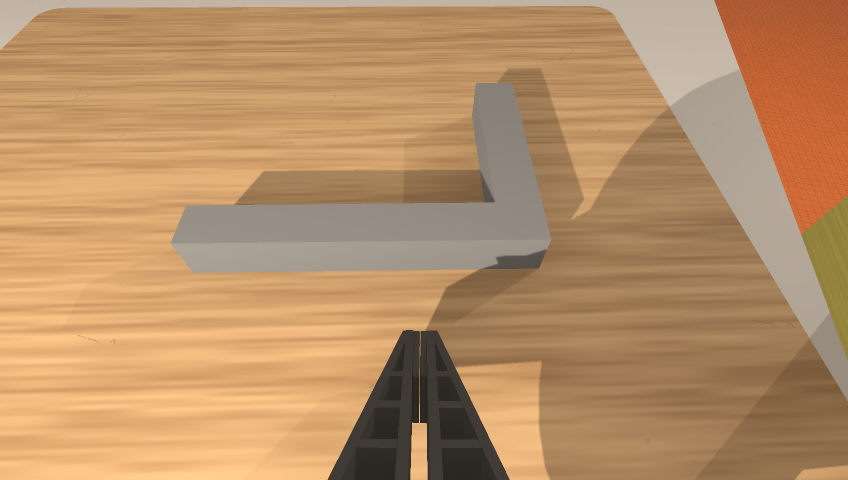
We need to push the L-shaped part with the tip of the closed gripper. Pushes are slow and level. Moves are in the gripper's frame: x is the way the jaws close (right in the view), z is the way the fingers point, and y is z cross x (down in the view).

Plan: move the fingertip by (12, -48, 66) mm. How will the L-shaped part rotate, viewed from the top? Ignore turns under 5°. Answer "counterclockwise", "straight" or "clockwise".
counterclockwise

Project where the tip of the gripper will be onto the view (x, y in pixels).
(448, 181)

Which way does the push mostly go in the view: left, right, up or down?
up
